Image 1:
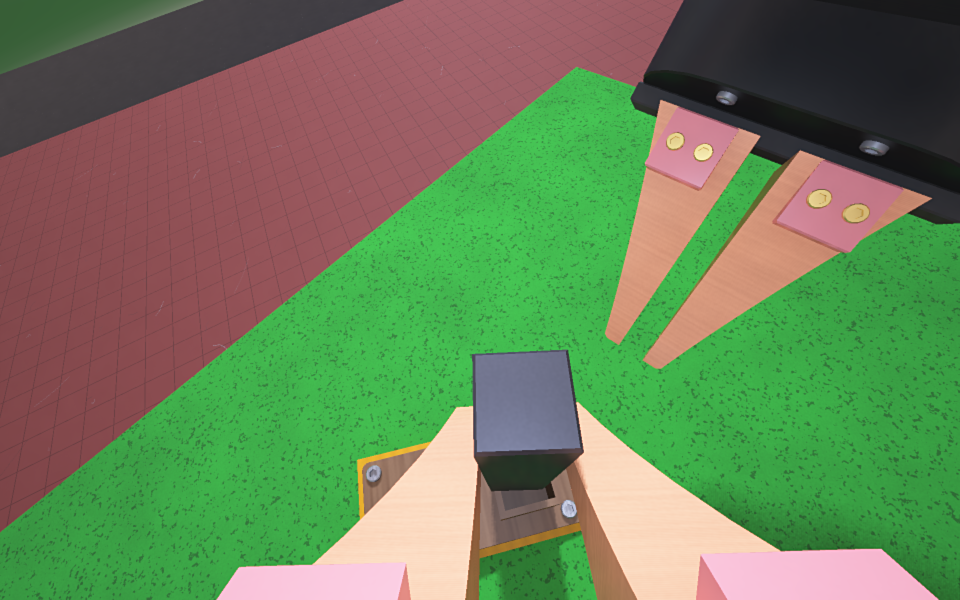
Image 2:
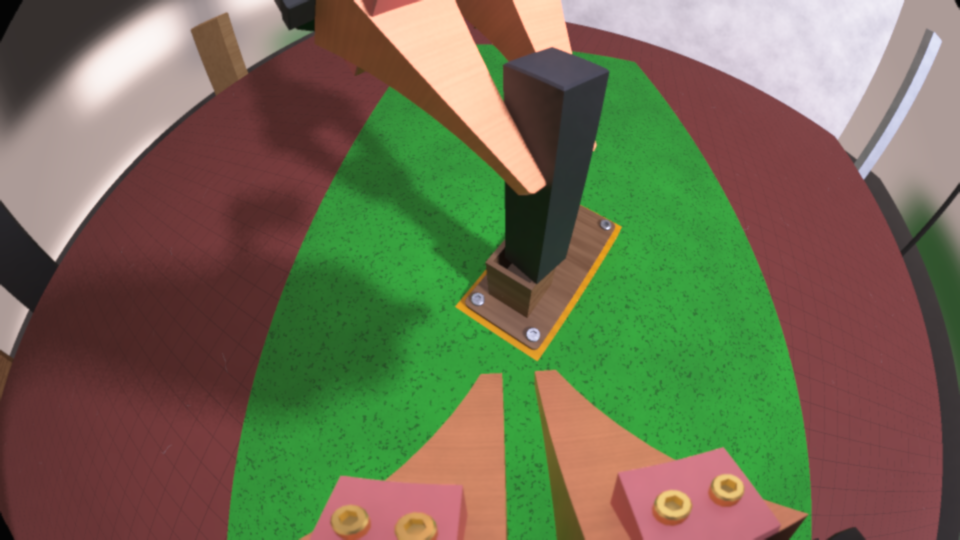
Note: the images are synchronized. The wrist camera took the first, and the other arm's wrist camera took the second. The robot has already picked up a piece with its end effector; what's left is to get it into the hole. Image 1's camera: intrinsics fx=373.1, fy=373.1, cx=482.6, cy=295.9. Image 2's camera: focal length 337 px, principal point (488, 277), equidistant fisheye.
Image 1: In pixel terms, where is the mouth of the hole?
(523, 475)
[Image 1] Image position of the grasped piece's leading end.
(514, 462)
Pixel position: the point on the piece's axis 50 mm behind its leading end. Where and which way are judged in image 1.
(518, 437)
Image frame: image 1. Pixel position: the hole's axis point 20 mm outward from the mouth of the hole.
(526, 468)
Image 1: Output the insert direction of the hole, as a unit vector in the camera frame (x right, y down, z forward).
[0.04, 0.52, 0.85]
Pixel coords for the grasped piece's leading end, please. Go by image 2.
(535, 258)
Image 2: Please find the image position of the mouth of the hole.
(523, 256)
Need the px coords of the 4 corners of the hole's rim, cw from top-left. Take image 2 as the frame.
(517, 232), (552, 251), (530, 283), (493, 261)
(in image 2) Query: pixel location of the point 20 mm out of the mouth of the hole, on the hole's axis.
(525, 228)
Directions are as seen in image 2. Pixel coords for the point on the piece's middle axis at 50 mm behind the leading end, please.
(546, 170)
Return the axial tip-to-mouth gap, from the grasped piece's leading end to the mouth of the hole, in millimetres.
0.3 mm
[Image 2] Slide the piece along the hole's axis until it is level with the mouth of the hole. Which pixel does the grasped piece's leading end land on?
(535, 258)
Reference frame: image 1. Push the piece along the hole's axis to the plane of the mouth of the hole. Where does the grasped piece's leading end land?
(514, 463)
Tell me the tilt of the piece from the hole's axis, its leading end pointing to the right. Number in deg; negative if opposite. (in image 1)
0.6
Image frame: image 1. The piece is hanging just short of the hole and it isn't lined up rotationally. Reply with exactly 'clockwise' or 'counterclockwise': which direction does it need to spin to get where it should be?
counterclockwise
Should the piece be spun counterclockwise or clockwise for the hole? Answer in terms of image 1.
Counterclockwise
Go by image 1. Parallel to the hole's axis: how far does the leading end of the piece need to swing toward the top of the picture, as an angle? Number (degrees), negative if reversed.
-0.5
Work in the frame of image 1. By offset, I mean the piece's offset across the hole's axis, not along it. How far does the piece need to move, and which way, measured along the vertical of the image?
4.4 mm toward the bottom
